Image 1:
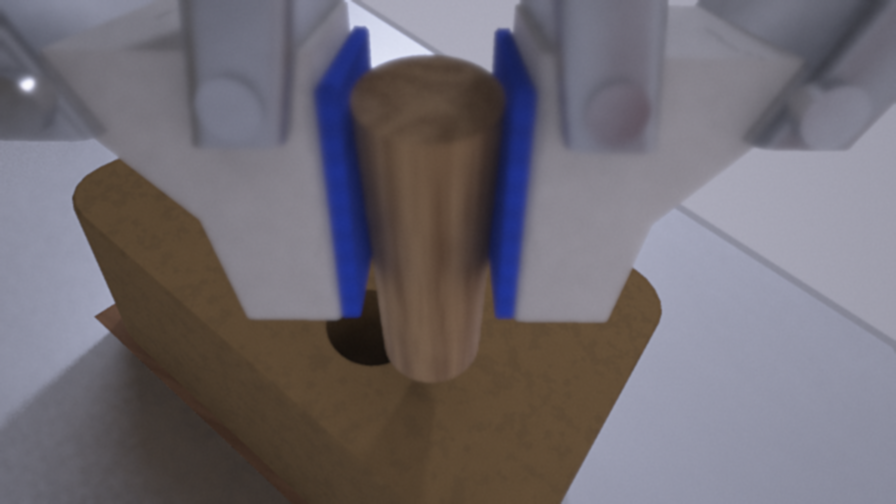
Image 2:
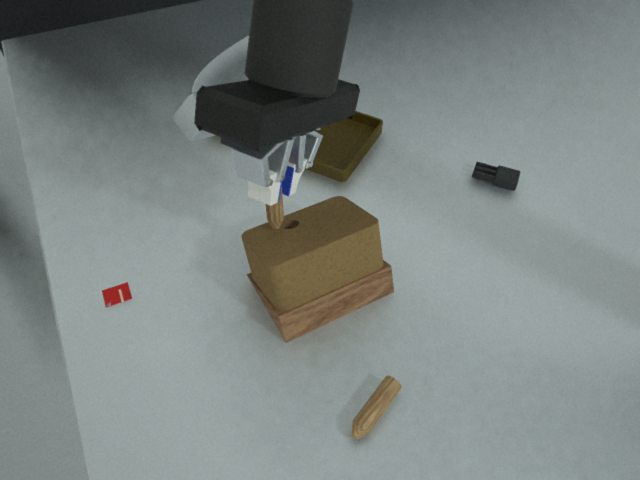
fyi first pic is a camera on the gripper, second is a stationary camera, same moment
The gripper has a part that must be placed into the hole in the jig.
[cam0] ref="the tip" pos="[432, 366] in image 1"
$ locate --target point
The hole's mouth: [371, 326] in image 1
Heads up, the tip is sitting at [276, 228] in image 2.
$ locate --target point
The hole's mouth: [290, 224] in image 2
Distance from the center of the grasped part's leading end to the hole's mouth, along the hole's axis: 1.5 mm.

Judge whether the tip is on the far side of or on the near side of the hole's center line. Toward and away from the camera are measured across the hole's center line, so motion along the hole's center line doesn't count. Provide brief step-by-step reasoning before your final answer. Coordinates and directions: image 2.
Image 2: tip at [276, 228], hole at [290, 224]
Image 1: tip at [432, 366], hole at [371, 326]
Let g be the gap along the axis, d the offset away from image 2's camera, and s the offset to the right in image 2
s ≈ -11.1 mm
In image 2 it looks -0.6 mm out along the axis: 0.88 g + 0.48 d + 0.01 s = -0.6
In image 1 it looks -4.1 mm out along the axis: 0.52 g - 0.57 d + 0.64 s = -4.1
Solving: g = 1.5 mm, d = -3.9 mm
Final answer: near side
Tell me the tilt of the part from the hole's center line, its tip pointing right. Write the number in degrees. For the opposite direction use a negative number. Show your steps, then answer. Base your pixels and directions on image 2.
Tip at [276, 228]
10 mm back along its center line: [275, 215]
If it were straight, that would be at [273, 216]
The difference has a component of 1.8 px right
At about 1.34 px/mm, that's 1.8 / 1.34 = 1.3 mm
Its back end leans asin(1.3 / 10) = 7° that way, so its tip points left
Final answer: -7
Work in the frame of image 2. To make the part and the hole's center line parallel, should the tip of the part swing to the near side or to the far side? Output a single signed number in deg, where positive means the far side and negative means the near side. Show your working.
If it were straight, the part would be seen about 62° from end-on
It's seen about 71° from end-on
Its back end leans 71 - 62 = 9° to the far side, so its tip points to the near side
Final answer: 9
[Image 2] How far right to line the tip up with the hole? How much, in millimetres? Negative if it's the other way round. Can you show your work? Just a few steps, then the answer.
Tip at [276, 228], hole at [290, 224]
Gap along the axis ≈ 1.5 mm
Pushed straight in, it lands at [276, 229]
Its miss has a component of 14.5 px left
Scale that way ≈ 1.31 px/mm
Offset = 14.5 / 1.31 = 11.1 mm
Final answer: 11.1
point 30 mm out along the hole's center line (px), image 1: [401, 192]
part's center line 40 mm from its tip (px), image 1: [429, 160]
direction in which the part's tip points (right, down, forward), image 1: [-0.01, 0.64, 0.76]
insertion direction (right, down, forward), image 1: [-0.22, 0.62, 0.76]
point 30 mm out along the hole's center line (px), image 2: [282, 189]
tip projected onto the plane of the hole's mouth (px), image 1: [430, 371]
